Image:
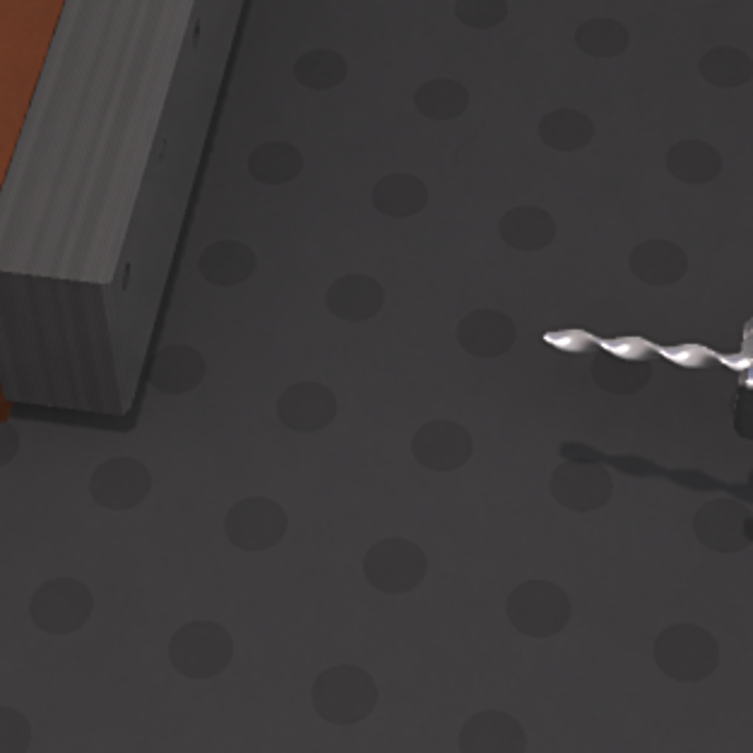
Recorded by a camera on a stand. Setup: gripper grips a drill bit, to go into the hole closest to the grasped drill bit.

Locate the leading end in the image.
(547,337)
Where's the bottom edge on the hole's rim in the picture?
(124,291)
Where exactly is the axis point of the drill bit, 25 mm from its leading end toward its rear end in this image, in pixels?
(716,358)
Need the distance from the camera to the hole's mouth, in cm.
40.2 cm
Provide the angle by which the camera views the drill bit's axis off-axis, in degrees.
75°
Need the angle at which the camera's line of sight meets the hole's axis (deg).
78°
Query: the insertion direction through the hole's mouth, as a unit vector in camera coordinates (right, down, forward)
[-0.98, -0.10, 0.16]
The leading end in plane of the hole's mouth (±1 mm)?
No
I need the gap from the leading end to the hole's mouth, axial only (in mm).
64 mm
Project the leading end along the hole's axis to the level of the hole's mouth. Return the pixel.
(124,284)
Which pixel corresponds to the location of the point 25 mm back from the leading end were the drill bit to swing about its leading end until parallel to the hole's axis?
(719,358)
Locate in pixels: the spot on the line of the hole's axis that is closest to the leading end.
(548,329)
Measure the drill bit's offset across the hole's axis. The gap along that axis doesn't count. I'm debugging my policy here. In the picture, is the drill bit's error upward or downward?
Downward
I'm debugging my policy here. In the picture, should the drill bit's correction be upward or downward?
Upward
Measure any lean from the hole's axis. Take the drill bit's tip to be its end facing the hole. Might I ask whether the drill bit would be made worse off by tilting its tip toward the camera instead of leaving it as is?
No
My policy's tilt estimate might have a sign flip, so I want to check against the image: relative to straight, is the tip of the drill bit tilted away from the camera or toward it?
The tip is tilted away from the camera.
